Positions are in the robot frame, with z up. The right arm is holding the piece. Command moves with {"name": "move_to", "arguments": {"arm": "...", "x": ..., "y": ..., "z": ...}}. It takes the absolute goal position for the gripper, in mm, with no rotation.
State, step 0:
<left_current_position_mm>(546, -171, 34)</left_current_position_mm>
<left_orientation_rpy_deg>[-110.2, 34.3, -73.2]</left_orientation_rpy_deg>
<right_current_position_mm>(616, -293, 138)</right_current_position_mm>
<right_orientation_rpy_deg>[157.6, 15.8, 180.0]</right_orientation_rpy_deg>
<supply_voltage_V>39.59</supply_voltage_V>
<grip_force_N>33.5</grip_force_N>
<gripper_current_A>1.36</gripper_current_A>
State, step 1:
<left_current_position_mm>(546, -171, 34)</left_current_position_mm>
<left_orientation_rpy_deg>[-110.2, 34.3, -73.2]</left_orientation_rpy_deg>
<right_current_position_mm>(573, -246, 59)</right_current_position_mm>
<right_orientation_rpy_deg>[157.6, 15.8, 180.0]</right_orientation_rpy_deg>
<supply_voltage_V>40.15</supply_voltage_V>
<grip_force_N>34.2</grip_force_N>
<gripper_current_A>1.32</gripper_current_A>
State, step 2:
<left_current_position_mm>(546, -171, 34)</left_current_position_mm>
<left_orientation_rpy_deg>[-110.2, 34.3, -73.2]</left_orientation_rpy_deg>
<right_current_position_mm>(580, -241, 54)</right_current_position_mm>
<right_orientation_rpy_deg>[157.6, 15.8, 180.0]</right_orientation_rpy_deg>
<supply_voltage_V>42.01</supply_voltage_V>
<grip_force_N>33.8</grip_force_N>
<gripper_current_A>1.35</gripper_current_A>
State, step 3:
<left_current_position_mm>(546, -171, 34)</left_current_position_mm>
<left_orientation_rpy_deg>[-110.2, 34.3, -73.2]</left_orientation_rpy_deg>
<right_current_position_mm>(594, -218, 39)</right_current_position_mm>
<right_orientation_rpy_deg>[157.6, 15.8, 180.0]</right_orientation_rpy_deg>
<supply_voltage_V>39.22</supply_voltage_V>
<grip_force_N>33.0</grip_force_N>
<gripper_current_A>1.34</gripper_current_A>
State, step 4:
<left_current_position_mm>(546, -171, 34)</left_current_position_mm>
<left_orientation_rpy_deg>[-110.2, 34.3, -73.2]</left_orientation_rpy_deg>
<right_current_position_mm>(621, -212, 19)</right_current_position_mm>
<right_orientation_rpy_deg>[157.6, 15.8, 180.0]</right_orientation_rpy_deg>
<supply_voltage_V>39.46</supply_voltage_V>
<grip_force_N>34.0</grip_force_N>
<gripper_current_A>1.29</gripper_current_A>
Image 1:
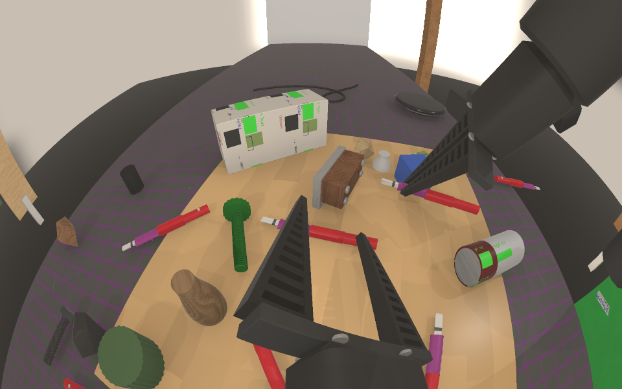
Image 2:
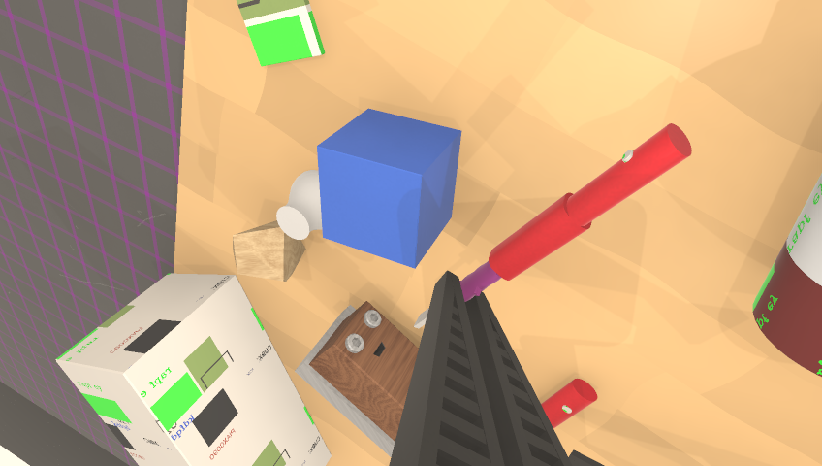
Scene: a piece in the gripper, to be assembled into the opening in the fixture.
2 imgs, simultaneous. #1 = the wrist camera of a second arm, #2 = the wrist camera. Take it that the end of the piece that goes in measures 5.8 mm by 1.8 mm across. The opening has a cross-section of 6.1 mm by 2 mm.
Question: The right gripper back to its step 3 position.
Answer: {"name": "move_to", "arguments": {"arm": "right", "x": 594, "y": -218, "z": 39}}
